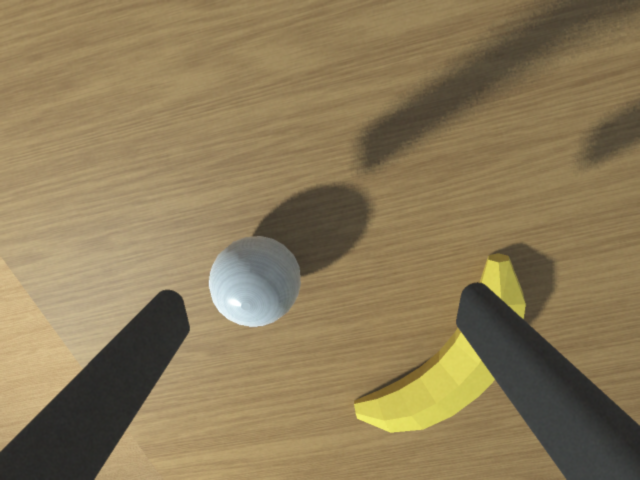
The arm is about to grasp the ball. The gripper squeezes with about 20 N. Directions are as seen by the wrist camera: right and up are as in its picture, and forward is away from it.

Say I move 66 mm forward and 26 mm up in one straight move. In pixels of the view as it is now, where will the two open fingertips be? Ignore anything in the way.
[237, 244] and [404, 240]

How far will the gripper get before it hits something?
About 29 mm

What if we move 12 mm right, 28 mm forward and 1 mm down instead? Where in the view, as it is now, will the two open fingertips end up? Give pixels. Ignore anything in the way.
[238, 300] and [453, 295]

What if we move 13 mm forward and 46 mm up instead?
[202, 199] and [444, 193]

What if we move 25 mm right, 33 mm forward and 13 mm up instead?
[267, 270] and [473, 265]

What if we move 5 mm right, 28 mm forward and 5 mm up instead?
[224, 287] and [438, 282]

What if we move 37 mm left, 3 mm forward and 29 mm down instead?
[98, 383] and [360, 378]

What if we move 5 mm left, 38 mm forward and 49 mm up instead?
[213, 200] and [412, 195]

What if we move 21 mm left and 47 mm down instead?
[134, 434] and [404, 429]
